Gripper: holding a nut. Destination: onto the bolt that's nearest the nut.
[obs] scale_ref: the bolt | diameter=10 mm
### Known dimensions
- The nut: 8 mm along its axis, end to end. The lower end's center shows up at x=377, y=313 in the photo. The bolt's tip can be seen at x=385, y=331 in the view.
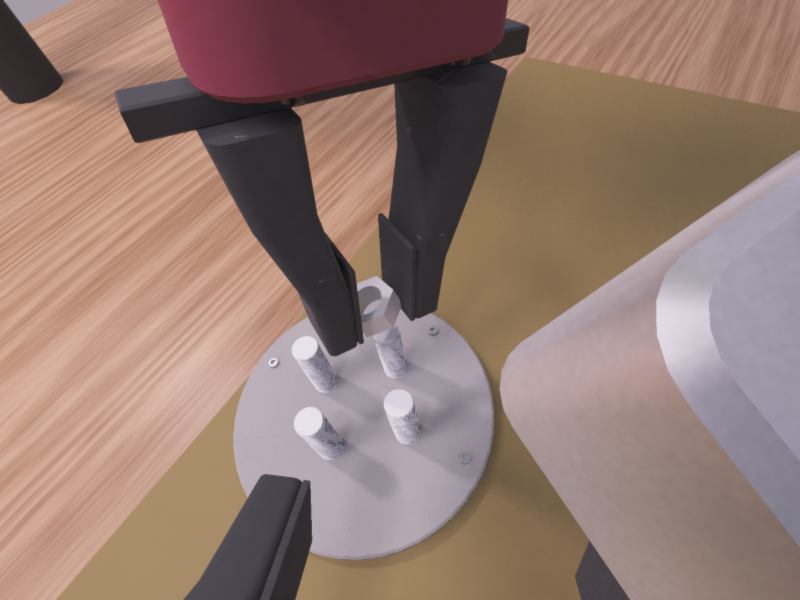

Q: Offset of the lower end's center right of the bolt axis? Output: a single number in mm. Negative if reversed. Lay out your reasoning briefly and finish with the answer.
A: Lower end at x=377, y=313, bolt at x=385, y=331
Gap along the axis ≈ 13.5 mm
Pushed straight on, it lands at x=383, y=333
Its miss has a component of 3.2 px left
Scale that way ≈ 2.78 px/mm
Offset = 3.2 / 2.78 = 1.2 mm
Final answer: -1.2
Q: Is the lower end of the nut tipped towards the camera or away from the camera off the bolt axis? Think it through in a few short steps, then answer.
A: Lower end at x=377, y=313
10 mm back along its center line: x=364, y=297
If it were straight, that would be at x=372, y=296
The difference has a component of 1.9 px away from the camera
At about 2.59 px/mm, that's 1.9 / 2.59 = 0.7 mm
Its tail end leans asin(0.7 / 10) = 4° that way, so its lower end points towards the camera
Final answer: towards
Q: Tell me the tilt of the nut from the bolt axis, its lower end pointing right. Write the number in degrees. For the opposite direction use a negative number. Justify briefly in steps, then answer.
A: Lower end at x=377, y=313
10 mm back along its center line: x=364, y=297
If it were straight, that would be at x=372, y=296
The difference has a component of 8.4 px left
At about 3.19 px/mm, that's 8.4 / 3.19 = 2.6 mm
Its tail end leans asin(2.6 / 10) = 15° that way, so its lower end points right
Final answer: 15
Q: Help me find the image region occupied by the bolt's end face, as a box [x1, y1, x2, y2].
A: [372, 319, 398, 342]
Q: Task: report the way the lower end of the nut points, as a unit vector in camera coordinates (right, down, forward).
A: [0.37, 0.52, 0.77]
